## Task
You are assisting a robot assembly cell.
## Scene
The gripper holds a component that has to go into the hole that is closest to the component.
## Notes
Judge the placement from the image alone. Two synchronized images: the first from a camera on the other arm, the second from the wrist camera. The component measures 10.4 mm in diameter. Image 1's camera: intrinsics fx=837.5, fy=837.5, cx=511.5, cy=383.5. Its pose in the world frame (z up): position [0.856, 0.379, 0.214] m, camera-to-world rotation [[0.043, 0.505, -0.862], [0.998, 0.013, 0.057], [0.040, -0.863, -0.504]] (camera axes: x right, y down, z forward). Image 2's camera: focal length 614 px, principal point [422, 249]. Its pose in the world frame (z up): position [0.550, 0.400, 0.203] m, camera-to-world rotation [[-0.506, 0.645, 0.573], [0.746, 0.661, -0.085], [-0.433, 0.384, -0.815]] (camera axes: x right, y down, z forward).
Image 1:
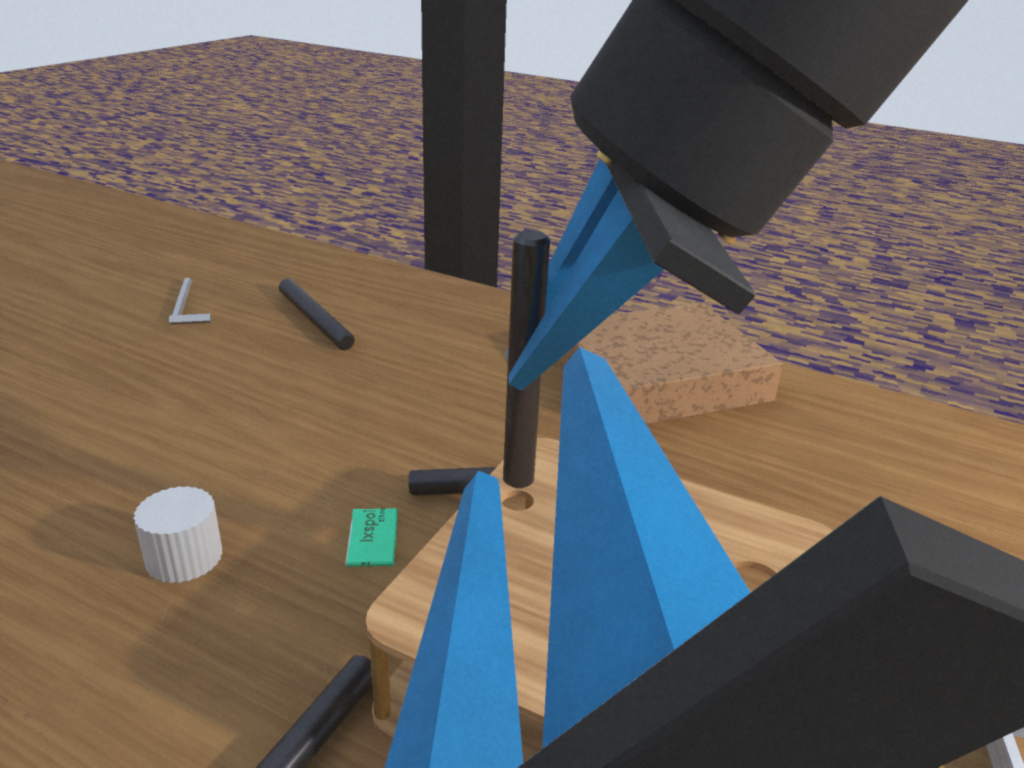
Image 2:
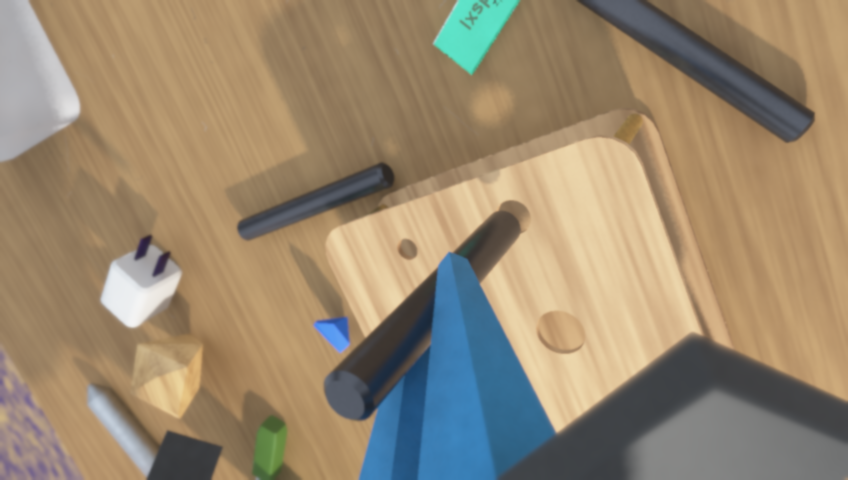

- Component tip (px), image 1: [518, 481]
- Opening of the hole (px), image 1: [517, 500]
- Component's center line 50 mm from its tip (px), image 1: [525, 346]
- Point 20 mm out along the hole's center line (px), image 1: [520, 450]
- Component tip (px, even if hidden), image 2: [504, 226]
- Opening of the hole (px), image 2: [512, 217]
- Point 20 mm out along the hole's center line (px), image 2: [489, 242]
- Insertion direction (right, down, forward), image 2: [0.43, -0.38, 0.82]
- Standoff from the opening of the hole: 8 mm
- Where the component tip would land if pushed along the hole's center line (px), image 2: [513, 217]
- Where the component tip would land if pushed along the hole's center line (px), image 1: [517, 499]
